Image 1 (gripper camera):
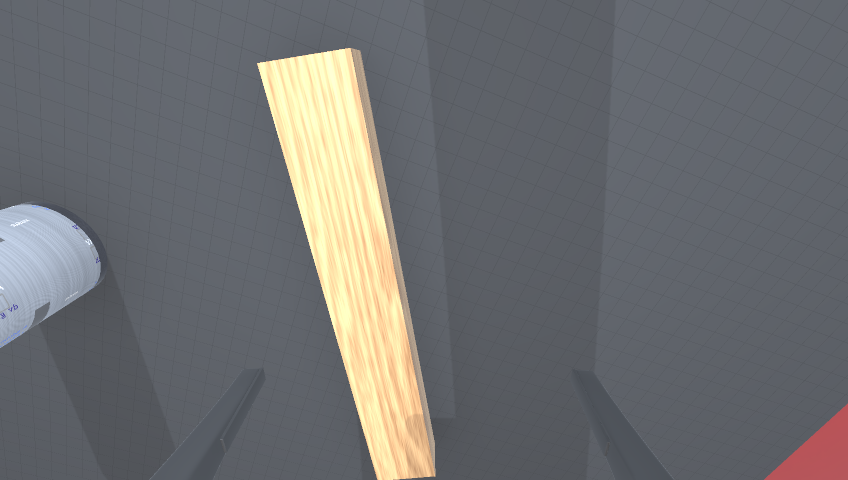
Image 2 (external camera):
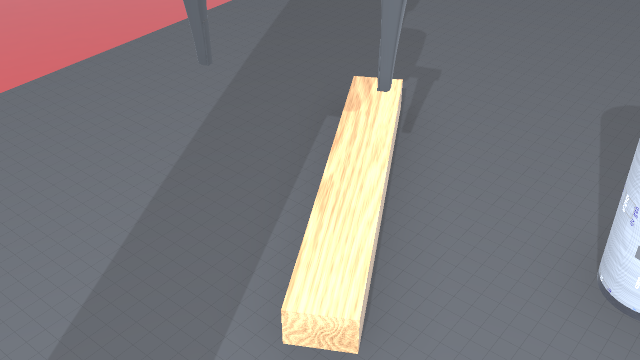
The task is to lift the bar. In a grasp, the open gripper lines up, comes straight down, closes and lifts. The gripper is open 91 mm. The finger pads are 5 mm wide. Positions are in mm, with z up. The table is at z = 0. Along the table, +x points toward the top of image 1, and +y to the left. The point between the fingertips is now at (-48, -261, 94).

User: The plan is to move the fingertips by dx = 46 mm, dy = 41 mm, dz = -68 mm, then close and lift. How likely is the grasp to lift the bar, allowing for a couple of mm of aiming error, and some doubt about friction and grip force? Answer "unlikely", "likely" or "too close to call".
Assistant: unlikely

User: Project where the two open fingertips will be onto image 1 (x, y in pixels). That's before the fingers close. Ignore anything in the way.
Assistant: (213, 166) and (432, 166)
